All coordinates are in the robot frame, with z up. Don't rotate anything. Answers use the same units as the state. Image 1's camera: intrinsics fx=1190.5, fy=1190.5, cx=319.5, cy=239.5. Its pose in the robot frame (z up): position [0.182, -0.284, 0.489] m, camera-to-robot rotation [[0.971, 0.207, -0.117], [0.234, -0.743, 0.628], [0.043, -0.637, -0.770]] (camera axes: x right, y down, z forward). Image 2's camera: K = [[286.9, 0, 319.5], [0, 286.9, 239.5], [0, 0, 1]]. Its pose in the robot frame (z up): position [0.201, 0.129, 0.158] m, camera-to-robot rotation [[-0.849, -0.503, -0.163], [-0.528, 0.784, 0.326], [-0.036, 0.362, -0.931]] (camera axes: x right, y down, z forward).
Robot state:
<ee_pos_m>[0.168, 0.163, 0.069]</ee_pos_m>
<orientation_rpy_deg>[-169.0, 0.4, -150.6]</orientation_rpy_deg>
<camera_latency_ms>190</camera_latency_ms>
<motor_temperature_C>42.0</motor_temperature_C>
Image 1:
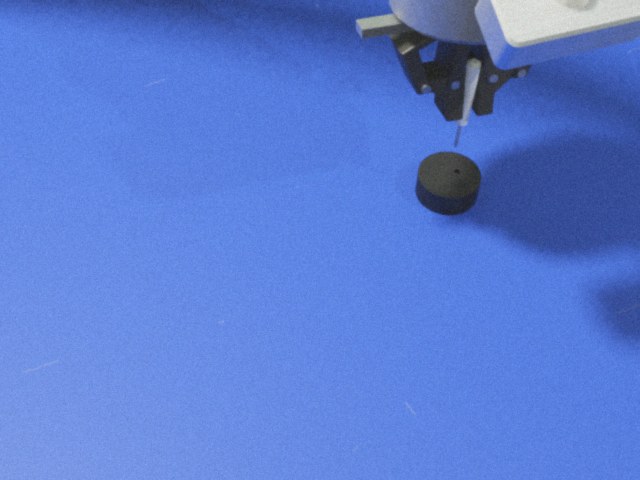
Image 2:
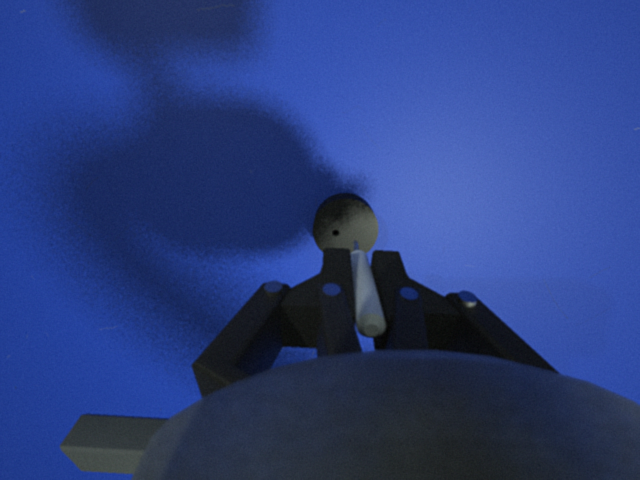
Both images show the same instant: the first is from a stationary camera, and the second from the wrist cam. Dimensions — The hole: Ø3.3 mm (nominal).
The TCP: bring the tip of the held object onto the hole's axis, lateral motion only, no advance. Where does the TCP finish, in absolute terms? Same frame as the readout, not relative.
[0.171, 0.172, 0.069]
